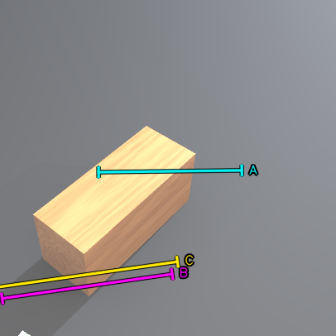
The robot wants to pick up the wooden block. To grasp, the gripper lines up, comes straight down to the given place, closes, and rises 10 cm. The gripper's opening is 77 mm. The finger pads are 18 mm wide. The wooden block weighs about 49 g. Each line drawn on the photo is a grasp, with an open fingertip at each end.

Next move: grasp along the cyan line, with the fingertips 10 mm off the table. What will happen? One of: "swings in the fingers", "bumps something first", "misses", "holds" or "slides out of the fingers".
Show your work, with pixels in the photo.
Open fingertips: (98, 172) and (241, 170)
Way in: clear.
The fingers overlap it by 25 mm from their tips.
They meet a corner or a slope.
That's too steep for friction to hold.
Answer: slides out of the fingers
